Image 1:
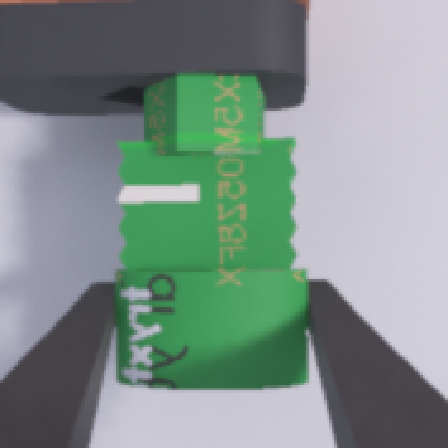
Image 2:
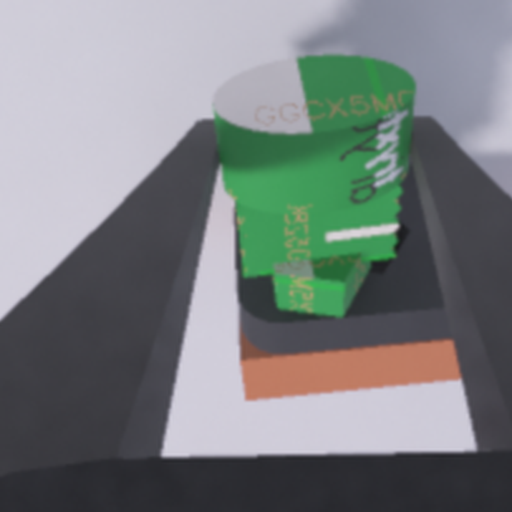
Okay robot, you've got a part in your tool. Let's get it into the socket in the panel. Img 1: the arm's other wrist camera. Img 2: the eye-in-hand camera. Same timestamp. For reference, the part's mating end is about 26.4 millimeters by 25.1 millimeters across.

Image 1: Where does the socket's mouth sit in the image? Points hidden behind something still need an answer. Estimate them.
[158, 96]
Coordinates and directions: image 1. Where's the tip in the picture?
[208, 85]
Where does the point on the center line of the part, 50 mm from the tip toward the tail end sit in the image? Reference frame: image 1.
[210, 319]
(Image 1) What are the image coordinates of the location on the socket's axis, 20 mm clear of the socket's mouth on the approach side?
[159, 184]
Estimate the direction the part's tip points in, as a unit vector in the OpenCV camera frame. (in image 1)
[-0.01, -1.00, -0.05]
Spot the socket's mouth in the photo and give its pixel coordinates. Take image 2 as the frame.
[359, 234]
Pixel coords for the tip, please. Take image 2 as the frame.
[317, 277]
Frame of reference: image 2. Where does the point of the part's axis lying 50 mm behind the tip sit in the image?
[315, 138]
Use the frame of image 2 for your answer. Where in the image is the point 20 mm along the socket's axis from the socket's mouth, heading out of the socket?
[361, 185]
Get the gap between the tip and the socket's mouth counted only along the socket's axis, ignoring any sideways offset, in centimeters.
0.02 cm
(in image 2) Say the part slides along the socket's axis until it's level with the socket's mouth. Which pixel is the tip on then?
[317, 277]
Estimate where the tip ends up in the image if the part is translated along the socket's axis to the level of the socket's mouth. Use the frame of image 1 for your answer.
[208, 84]
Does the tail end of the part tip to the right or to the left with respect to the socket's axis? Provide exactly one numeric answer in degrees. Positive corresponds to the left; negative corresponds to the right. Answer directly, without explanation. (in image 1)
0
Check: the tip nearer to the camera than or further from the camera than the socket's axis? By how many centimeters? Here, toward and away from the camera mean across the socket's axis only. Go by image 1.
Nearer, 1.39 cm
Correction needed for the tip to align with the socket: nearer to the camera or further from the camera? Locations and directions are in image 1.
Further
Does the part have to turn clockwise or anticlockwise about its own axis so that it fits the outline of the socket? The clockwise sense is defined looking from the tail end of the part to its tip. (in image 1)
Clockwise
